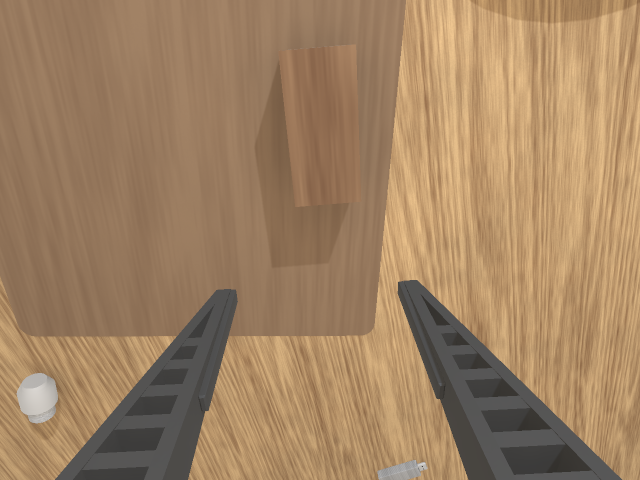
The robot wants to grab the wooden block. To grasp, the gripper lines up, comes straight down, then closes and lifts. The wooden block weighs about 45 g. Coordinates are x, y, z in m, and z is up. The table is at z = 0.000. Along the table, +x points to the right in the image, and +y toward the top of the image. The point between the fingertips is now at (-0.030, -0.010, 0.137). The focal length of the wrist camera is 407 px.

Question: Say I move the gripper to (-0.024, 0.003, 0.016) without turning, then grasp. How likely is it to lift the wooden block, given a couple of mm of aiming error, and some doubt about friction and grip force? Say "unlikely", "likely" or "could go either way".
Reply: likely

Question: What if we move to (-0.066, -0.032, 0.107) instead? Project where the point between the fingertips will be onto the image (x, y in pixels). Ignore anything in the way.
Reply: (216, 298)

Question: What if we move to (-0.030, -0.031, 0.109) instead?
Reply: (315, 298)

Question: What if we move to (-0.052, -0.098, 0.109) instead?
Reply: (265, 430)

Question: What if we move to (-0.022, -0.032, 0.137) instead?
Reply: (346, 353)

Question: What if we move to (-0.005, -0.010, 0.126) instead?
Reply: (399, 268)

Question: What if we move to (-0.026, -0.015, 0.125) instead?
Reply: (330, 284)

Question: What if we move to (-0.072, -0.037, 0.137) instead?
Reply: (179, 370)

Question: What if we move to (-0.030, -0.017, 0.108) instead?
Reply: (315, 263)
